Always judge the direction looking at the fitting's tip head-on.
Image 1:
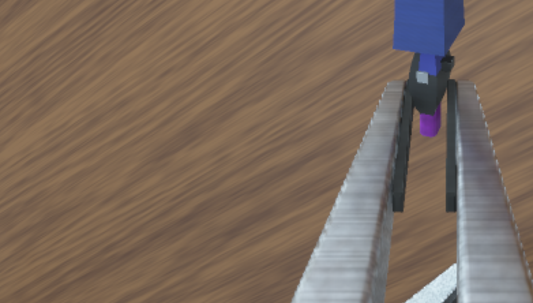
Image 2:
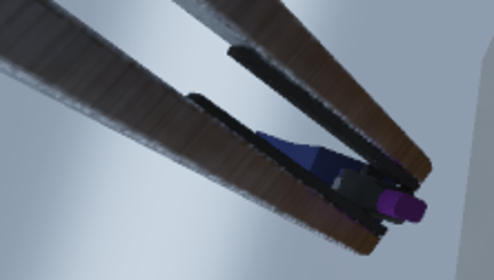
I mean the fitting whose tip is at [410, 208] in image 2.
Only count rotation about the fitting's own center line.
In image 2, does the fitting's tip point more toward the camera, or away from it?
Toward
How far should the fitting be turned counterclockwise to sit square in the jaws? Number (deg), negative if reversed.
-16
